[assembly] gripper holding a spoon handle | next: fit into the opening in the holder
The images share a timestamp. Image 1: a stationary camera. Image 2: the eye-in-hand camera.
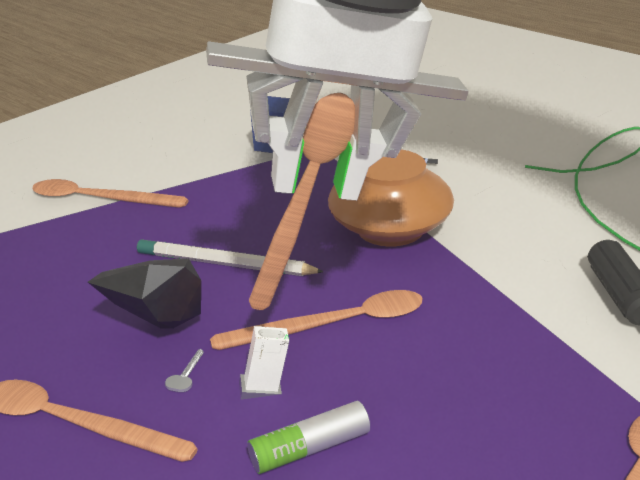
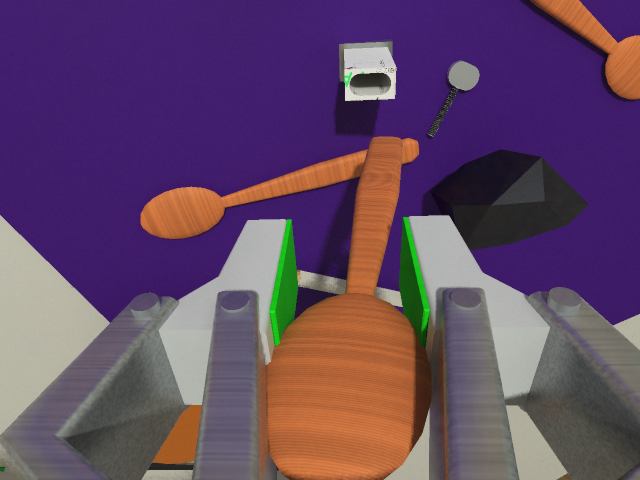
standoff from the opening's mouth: 2 mm
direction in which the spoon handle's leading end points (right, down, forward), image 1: [-0.34, 0.80, 0.50]
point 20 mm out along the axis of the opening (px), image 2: (373, 100)
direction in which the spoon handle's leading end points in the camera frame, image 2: [0.18, -0.50, 0.85]
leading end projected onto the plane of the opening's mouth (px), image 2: (386, 138)
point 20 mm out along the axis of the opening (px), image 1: (277, 305)
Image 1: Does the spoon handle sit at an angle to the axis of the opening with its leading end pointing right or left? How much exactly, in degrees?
9° left
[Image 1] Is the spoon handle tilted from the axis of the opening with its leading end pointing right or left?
left
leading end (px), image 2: (386, 140)
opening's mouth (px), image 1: (271, 333)
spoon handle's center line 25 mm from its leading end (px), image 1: (270, 274)
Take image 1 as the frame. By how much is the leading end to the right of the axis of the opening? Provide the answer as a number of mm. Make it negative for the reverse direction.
-11
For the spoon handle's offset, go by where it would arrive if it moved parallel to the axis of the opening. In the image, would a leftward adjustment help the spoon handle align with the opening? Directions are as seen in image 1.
No
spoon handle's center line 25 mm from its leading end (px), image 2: (382, 162)
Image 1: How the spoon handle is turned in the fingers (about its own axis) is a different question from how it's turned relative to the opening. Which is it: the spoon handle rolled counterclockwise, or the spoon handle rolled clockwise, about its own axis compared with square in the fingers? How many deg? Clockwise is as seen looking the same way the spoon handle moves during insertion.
0°
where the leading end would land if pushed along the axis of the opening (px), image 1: (256, 310)
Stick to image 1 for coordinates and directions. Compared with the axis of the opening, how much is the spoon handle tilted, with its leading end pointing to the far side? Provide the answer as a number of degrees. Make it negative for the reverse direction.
2
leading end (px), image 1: (257, 307)
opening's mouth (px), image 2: (370, 84)
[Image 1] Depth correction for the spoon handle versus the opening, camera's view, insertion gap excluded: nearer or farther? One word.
nearer
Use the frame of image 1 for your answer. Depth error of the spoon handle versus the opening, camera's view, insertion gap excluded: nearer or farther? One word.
farther
